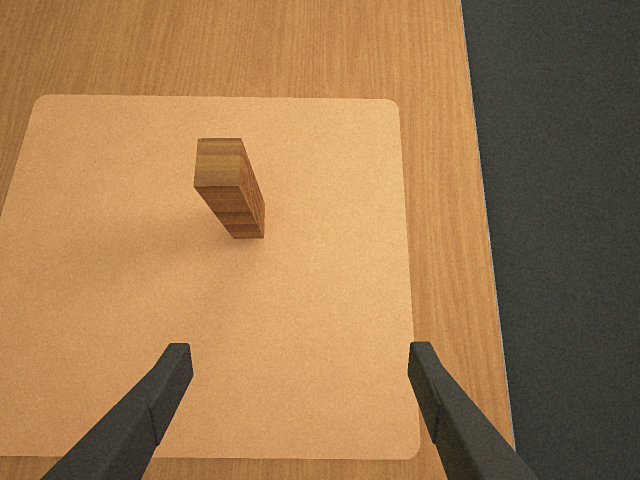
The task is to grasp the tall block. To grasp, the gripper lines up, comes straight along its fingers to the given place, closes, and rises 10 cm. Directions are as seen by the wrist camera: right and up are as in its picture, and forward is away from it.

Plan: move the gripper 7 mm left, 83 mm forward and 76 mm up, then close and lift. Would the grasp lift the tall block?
No.

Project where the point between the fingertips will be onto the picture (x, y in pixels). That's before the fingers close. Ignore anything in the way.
(296, 206)
